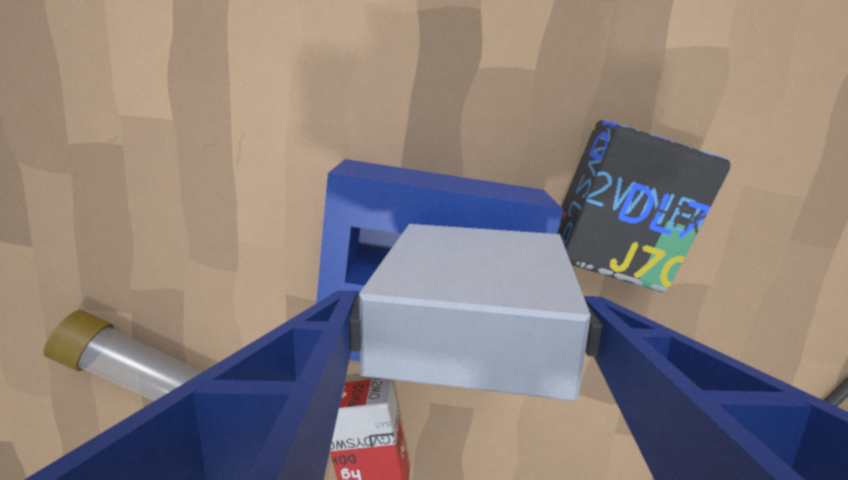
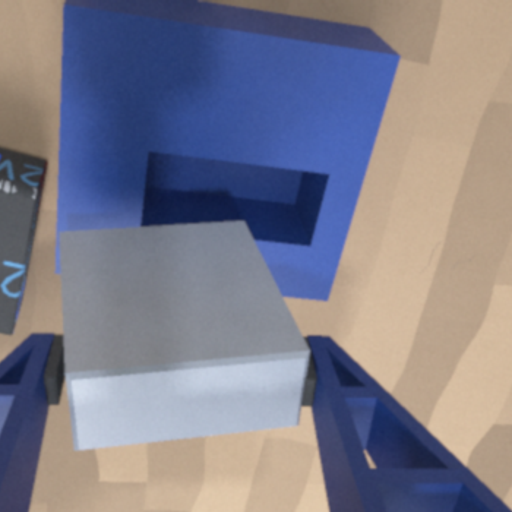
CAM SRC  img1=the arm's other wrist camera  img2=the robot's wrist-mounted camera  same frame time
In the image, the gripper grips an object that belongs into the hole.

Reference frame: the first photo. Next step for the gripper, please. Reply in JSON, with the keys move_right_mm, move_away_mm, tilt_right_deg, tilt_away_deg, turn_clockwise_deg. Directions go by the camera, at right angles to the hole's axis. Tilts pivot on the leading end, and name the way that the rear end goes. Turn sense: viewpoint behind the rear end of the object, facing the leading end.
{"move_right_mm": -22.4, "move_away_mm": 7.5, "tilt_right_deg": 7, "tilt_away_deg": 1, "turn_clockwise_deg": 7}
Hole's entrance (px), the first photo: [414, 265]
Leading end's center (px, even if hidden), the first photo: [480, 258]
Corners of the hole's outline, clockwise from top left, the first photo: [350, 226], [487, 247], [476, 302], [344, 282]
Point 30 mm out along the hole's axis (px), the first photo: [410, 301]
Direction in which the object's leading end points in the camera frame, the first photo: [0.16, -0.29, 0.94]
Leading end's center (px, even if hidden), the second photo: [153, 258]
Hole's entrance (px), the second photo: [233, 201]
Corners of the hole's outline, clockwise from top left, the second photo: [148, 151], [329, 174], [310, 246], [140, 227]
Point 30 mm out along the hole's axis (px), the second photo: [244, 254]
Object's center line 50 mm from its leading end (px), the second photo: [184, 379]
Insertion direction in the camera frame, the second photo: [-0.06, -0.59, 0.81]
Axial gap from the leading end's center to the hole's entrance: 15.3 mm
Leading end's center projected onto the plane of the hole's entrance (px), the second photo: [153, 232]
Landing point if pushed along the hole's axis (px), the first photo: [477, 242]
